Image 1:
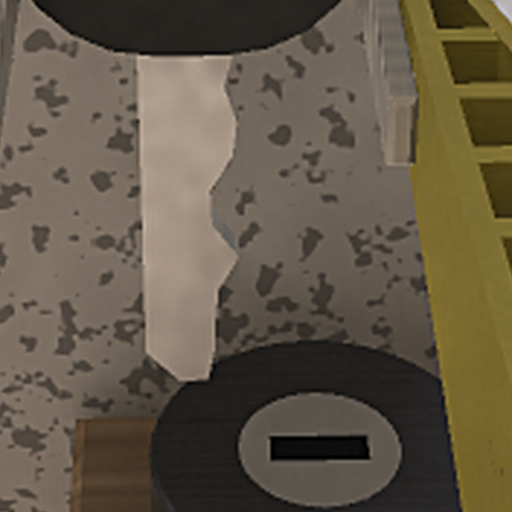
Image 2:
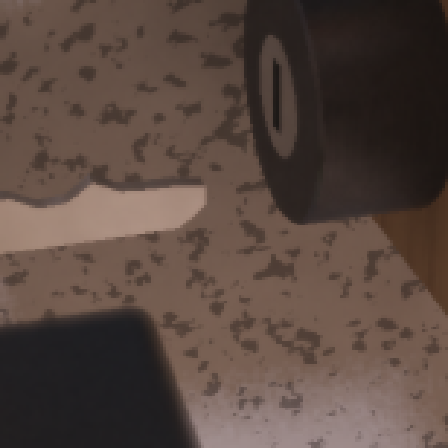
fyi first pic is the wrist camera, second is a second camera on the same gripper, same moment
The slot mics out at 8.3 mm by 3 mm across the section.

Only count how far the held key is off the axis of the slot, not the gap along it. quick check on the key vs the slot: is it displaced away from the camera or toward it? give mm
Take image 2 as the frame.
away from the camera, 5 mm
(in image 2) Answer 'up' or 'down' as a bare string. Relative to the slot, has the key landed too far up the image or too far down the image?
down
